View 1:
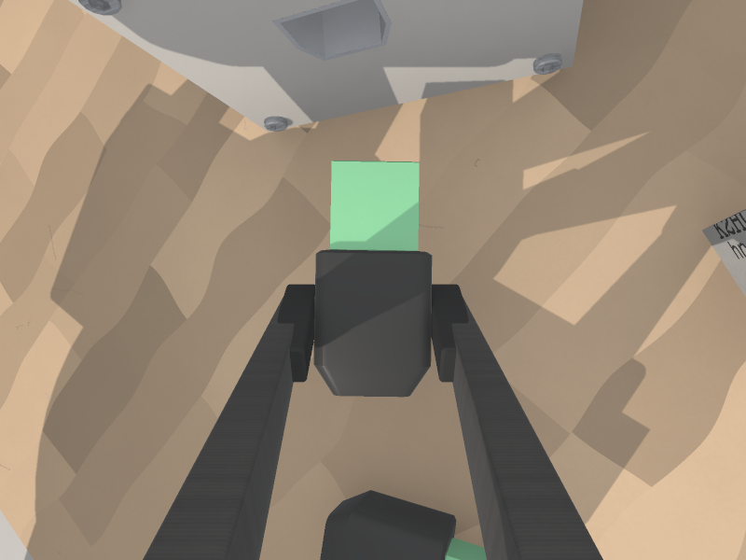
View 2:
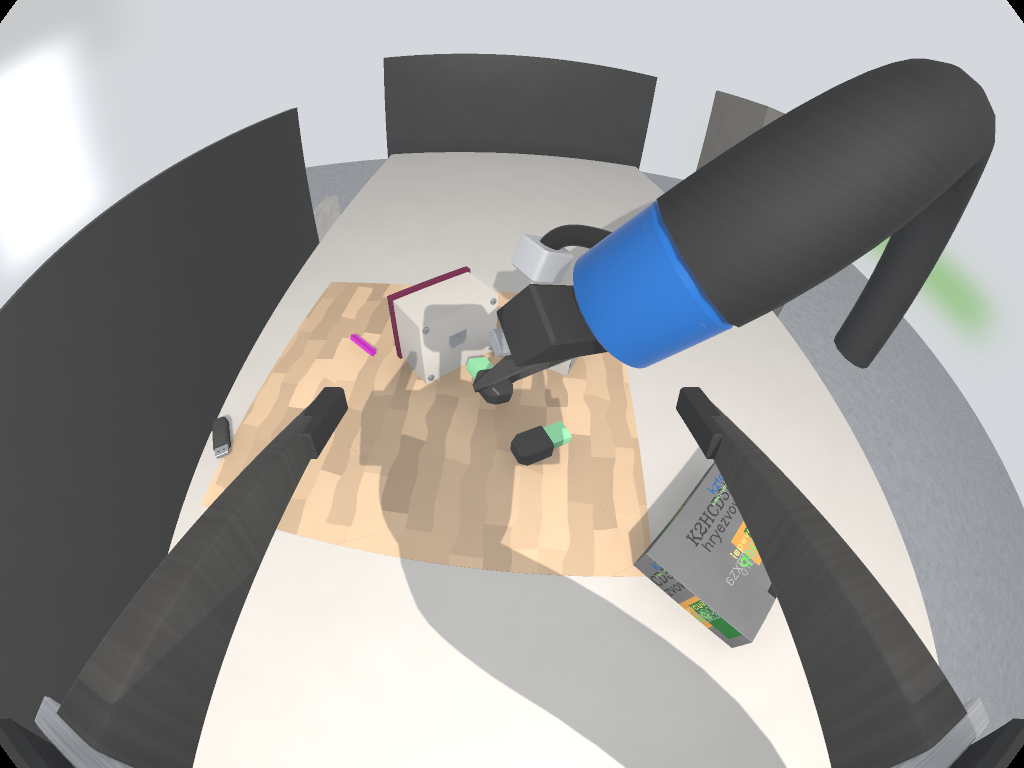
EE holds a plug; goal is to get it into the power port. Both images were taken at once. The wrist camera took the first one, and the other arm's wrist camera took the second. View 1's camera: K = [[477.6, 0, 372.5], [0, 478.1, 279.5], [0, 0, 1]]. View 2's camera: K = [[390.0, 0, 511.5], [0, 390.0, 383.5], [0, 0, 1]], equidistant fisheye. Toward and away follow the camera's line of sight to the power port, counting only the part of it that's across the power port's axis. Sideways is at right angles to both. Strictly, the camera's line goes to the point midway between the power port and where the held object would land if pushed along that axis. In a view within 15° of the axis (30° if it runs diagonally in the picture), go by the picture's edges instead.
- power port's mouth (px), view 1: (339, 31)
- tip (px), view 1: (375, 170)
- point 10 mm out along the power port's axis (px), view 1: (343, 83)
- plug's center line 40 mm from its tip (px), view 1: (372, 366)
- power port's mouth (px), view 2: (458, 339)
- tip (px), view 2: (474, 363)
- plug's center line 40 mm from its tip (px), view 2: (500, 394)
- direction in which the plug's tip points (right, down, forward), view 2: [-0.57, -0.63, 0.53]
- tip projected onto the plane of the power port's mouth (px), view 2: (459, 349)
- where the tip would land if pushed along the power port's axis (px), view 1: (367, 61)
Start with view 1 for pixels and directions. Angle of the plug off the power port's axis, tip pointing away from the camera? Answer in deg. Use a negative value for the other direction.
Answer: -2
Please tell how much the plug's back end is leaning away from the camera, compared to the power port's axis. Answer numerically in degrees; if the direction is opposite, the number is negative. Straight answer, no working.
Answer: 2
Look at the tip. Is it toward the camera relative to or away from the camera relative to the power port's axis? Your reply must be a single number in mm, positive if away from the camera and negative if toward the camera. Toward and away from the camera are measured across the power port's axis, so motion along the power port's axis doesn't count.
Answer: 11.1
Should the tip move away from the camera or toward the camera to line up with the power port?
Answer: toward
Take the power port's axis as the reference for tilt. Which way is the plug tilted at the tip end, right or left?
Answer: Right
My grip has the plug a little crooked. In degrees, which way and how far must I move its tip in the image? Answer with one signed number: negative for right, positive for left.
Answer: 5°
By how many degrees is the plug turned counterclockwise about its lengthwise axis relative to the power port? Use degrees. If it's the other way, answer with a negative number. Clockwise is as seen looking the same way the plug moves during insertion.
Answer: -19
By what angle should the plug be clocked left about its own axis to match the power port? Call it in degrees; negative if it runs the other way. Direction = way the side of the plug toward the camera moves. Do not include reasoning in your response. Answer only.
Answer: 19
